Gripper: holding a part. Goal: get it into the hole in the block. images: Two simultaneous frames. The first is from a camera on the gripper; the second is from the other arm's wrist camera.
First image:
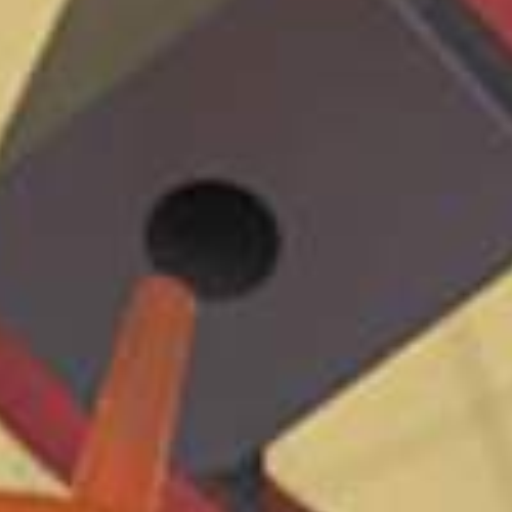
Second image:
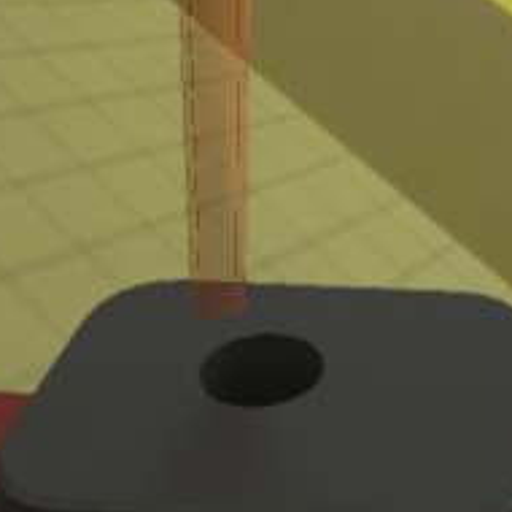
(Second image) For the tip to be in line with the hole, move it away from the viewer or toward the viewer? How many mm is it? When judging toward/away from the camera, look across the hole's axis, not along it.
toward, 1.2 mm
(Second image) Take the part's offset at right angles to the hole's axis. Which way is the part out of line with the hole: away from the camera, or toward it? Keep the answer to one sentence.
It is out of line away from the camera.
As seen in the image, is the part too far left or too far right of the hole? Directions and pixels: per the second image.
Too far left
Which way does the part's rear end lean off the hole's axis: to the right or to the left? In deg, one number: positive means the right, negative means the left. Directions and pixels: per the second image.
0
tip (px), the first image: (164, 303)
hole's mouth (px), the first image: (212, 240)
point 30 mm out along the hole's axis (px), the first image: (165, 449)
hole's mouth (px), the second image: (262, 368)
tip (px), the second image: (218, 304)
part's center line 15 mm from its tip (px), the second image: (216, 148)
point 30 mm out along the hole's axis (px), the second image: (260, 53)
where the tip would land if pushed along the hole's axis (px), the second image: (219, 364)
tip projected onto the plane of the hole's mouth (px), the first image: (173, 266)
